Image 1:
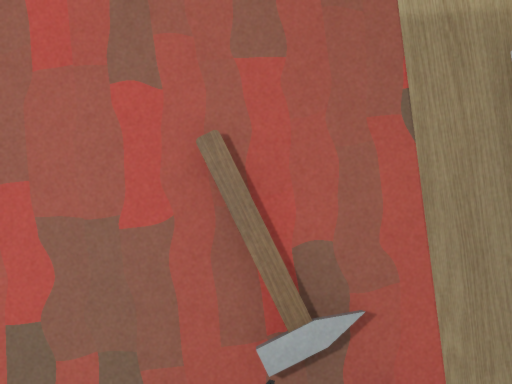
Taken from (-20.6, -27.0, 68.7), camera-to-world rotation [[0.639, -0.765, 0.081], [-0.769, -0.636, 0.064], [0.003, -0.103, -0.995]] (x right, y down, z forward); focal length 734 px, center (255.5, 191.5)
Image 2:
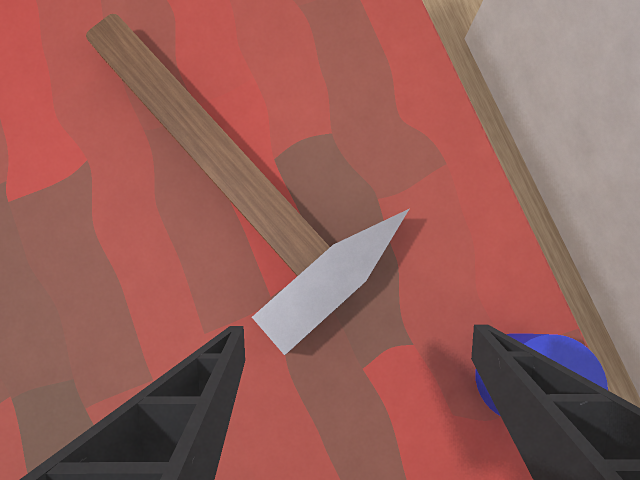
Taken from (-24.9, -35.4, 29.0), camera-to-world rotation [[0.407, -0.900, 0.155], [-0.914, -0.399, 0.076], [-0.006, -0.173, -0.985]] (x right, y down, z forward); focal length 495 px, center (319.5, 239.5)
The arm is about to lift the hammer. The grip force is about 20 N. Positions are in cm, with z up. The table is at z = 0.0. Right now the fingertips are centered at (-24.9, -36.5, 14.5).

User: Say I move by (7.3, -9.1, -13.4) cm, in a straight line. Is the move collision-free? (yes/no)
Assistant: yes

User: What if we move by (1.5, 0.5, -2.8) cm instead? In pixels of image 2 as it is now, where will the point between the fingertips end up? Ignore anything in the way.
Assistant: (357, 293)

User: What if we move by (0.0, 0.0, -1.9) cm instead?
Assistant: (354, 340)

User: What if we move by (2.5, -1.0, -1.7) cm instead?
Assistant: (414, 281)

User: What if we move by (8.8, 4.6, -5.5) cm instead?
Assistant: (331, 102)
